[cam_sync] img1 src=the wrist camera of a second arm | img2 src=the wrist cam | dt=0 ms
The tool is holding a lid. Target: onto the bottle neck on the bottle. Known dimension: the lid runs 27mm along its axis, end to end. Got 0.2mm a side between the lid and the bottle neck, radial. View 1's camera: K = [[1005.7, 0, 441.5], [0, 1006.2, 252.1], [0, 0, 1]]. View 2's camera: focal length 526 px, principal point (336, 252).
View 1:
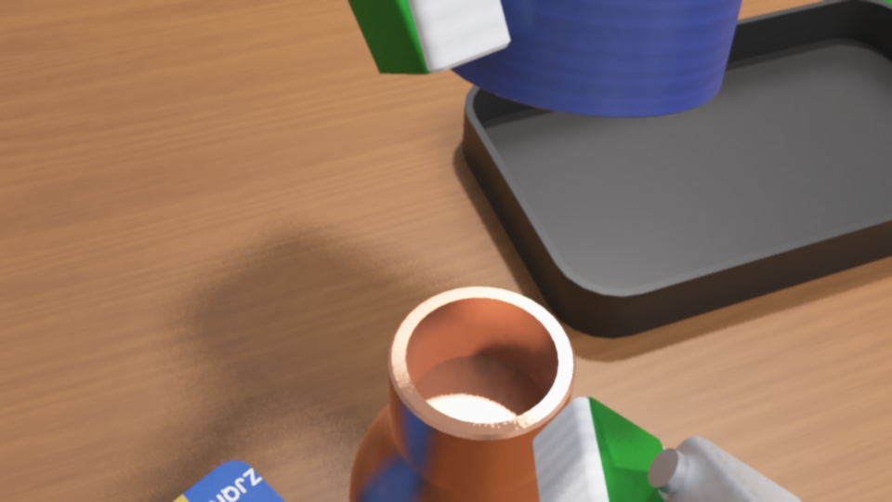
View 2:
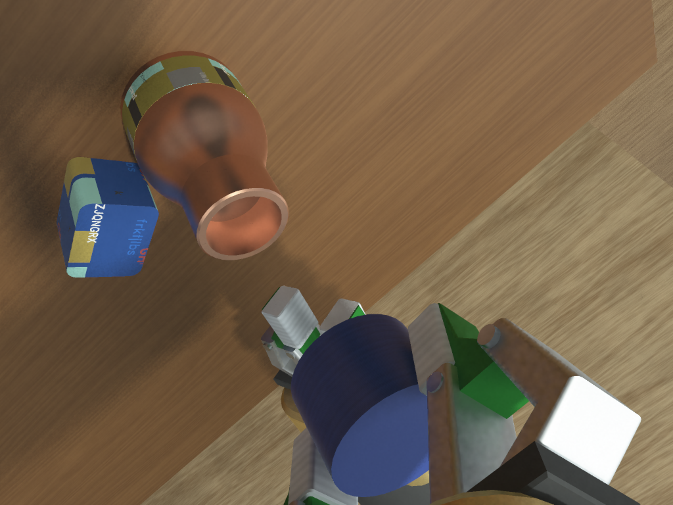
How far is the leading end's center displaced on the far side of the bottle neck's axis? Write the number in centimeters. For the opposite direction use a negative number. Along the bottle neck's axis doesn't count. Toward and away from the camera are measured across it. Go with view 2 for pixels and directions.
-0.08
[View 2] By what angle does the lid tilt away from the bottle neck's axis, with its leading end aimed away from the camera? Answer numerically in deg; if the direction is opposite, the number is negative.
16.4
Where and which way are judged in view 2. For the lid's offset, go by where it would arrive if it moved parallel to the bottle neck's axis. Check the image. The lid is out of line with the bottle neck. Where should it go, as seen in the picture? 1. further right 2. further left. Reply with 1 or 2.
2
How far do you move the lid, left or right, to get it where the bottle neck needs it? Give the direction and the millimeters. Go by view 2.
9.1 mm left
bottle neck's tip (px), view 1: (482, 356)
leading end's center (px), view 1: (577, 58)
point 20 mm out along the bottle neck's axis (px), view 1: (488, 286)
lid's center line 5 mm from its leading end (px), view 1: (583, 22)
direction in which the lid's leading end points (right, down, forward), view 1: [-0.09, 0.85, 0.53]
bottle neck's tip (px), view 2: (244, 227)
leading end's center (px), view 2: (353, 368)
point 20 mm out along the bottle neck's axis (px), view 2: (265, 267)
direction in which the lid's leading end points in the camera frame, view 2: [-0.41, -0.49, 0.77]
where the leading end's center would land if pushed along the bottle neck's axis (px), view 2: (267, 214)
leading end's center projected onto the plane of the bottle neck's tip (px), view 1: (532, 356)
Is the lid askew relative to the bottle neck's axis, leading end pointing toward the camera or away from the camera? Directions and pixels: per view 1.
toward
